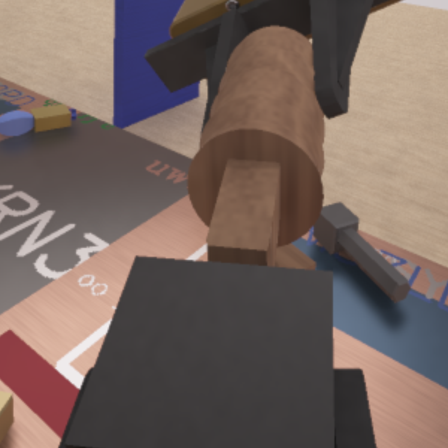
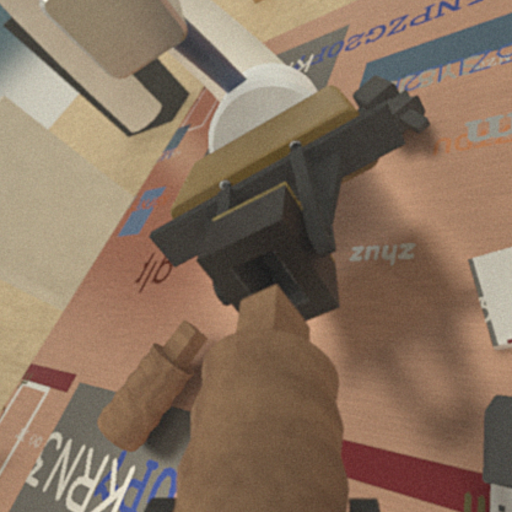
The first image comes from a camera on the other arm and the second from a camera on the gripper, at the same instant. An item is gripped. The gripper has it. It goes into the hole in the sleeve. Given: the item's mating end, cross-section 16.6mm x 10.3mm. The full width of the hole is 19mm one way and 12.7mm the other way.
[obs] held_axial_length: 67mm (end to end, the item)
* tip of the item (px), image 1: (238, 281)
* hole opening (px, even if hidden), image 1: (237, 336)
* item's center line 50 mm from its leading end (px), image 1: (270, 107)
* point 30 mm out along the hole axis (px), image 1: (261, 183)
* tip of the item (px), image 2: (276, 312)
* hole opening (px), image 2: (270, 284)
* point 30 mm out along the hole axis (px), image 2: (258, 374)
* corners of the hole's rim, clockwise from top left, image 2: (232, 269), (272, 250), (306, 299), (268, 316)
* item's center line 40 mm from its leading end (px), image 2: (265, 479)
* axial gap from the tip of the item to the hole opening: 10.0 mm
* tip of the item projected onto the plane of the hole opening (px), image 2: (278, 287)
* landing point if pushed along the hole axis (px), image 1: (227, 342)
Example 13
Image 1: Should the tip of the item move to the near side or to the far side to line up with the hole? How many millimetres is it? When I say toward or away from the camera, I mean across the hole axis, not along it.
near side, 2.1 mm
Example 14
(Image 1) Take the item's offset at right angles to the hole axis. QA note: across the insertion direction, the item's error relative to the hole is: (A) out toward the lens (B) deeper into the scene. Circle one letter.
B
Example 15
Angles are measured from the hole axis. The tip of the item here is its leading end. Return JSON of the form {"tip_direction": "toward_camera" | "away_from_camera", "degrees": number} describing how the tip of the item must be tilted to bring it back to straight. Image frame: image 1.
{"tip_direction": "away_from_camera", "degrees": 3}
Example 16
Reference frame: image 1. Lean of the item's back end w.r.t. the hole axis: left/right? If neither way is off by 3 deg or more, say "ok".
ok
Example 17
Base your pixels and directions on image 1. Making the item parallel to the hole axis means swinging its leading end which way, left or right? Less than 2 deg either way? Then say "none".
none
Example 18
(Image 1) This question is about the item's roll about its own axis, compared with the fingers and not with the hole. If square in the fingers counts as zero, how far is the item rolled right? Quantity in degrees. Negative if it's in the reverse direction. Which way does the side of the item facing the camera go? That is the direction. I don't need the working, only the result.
+29
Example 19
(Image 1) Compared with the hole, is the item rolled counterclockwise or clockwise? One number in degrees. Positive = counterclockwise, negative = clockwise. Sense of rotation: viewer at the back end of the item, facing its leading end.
0
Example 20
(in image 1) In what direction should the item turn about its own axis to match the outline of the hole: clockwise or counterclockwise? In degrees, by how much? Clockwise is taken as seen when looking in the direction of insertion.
0 deg
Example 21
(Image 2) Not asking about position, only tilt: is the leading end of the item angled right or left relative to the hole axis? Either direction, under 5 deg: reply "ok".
ok
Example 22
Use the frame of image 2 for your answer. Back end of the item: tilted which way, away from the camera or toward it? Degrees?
Away from the camera, 3°
